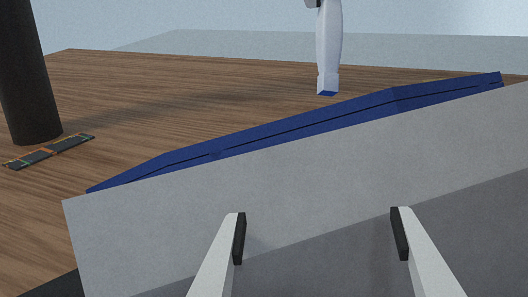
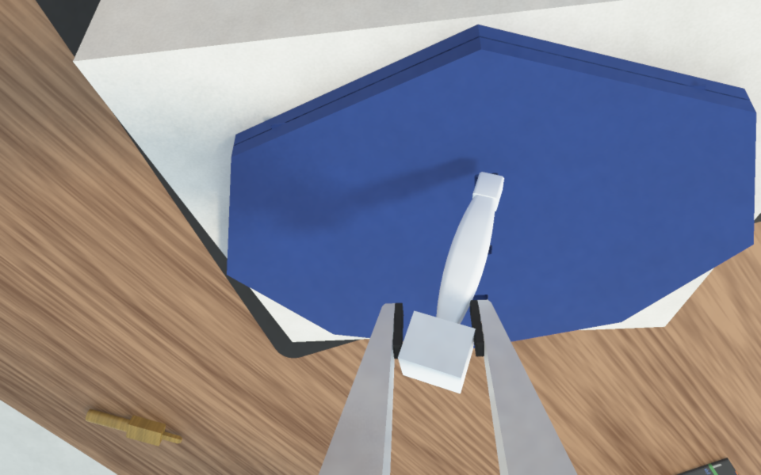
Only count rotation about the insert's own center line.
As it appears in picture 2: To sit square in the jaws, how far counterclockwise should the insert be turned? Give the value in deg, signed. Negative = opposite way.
0
